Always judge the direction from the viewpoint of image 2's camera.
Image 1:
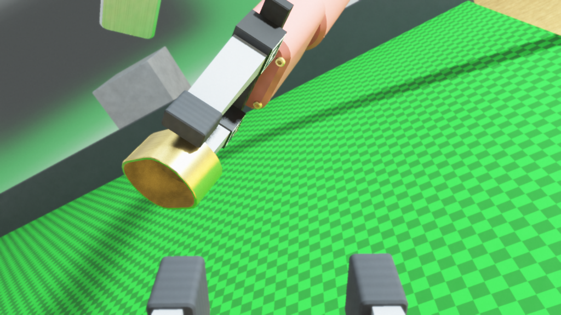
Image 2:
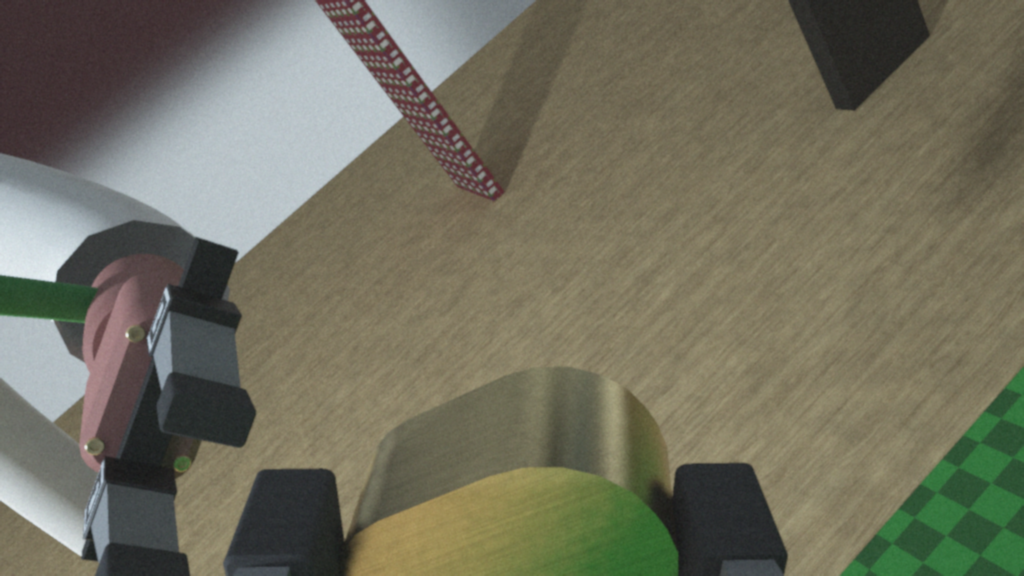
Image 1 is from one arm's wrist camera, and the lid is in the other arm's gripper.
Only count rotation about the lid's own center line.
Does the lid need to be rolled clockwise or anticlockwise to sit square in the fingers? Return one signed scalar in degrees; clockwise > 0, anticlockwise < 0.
32

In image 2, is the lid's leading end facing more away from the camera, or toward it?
away
